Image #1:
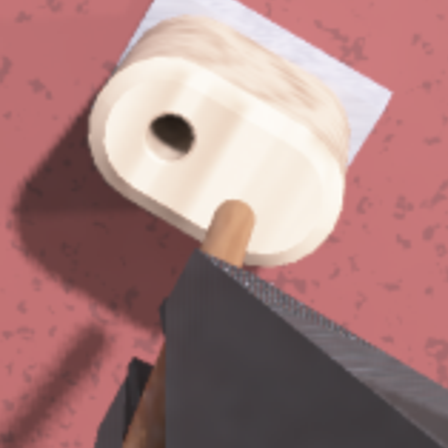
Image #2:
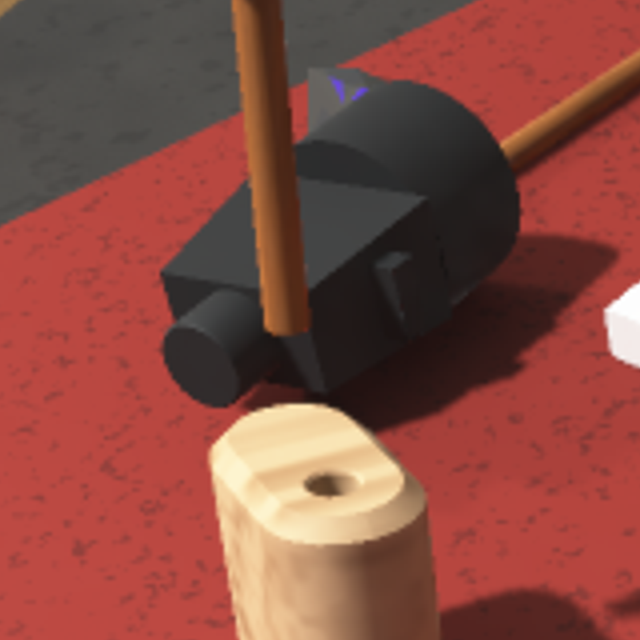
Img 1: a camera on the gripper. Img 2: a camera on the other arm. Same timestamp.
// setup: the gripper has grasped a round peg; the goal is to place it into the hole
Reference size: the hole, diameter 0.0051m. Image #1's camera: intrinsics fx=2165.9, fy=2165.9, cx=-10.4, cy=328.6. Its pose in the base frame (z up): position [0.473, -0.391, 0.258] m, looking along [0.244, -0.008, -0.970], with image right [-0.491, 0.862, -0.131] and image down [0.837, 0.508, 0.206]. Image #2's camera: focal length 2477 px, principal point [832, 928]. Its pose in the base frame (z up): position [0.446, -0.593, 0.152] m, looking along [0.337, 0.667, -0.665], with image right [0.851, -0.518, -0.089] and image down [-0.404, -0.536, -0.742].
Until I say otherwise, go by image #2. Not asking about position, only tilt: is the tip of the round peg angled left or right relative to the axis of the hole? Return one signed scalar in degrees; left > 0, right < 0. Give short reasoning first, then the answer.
Tip at [288, 327]
20 mm back along its center line: [268, 119]
If it were straight, that would be at [259, 121]
The difference has a component of 8.9 px right
At about 11.24 px/mm, that's 8.9 / 11.24 = 0.8 mm
Its back end leans asin(0.8 / 20) = 2° that way, so its tip points left
Answer: 2
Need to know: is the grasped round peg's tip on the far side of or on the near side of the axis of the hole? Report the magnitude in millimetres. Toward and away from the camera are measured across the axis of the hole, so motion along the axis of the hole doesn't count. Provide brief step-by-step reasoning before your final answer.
Image #2: tip at [288, 327], hole at [333, 482]
Image #1: tip at [234, 218], hole at [169, 138]
Let g be the gap along the axis, d the offset away from image #2's camera, and s the offset to the right in image #2
s ≈ -2.3 mm
In image #2 it looks 14.9 mm out along the axis: 0.88 g + 0.47 d = 14.9
In image #1 it looks 9.4 mm across the axis (right is positive): 0.92 d - 0.39 s = 9.4
Solving: g = 12.0 mm, d = 9.2 mm
Answer: 9.2 mm to the far side
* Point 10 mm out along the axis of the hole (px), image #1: [158, 159]
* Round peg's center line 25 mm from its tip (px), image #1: [206, 298]
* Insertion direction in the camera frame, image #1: [0.18, -0.30, 0.94]
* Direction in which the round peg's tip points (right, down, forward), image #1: [0.20, -0.33, 0.92]
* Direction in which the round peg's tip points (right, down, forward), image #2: [-0.04, 0.79, 0.61]
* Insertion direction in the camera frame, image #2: [-0.01, 0.78, 0.62]
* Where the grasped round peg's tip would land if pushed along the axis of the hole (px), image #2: [303, 440]
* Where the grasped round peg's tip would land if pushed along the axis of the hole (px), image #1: [243, 190]
